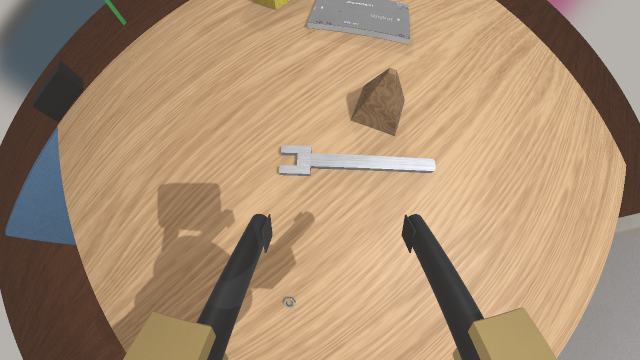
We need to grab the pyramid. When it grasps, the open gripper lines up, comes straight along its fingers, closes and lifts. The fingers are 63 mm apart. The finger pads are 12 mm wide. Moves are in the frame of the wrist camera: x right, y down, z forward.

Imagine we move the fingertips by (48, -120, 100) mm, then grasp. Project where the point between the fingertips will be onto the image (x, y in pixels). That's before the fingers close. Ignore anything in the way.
(379, 76)

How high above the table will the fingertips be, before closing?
48 mm

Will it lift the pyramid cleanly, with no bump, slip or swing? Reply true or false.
true

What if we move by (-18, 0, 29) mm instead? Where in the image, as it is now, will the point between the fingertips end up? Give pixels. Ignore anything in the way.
(303, 216)

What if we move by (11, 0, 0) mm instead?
(362, 225)
